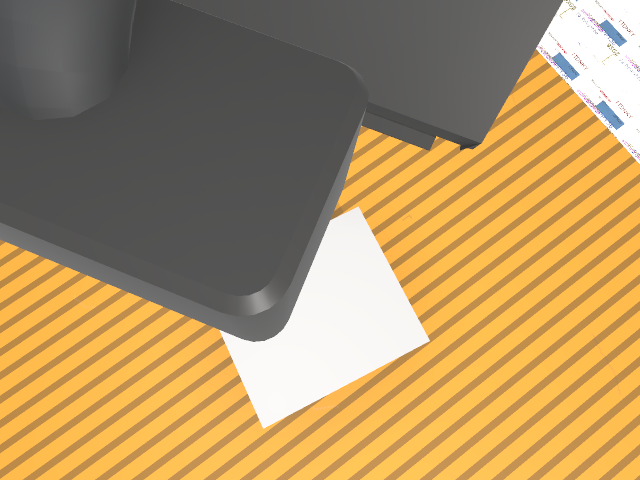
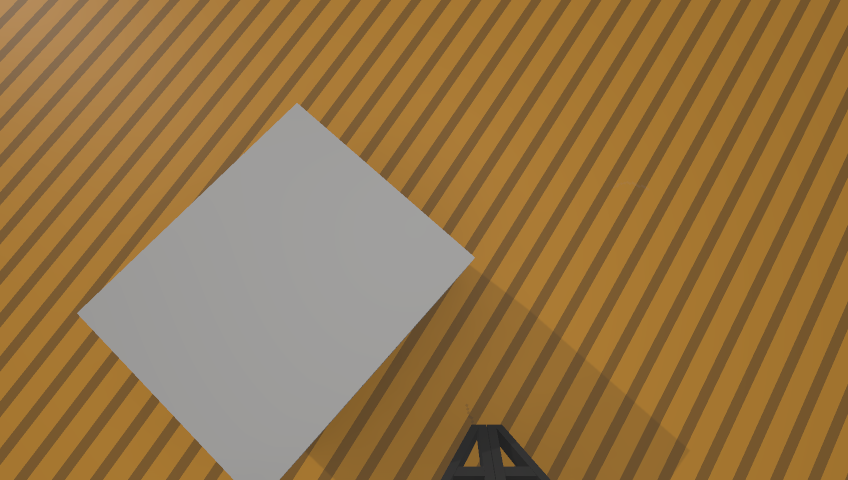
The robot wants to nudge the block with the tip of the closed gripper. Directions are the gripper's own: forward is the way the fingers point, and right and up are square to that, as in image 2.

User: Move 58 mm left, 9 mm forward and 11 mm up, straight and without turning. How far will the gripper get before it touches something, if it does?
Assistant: About 31 mm
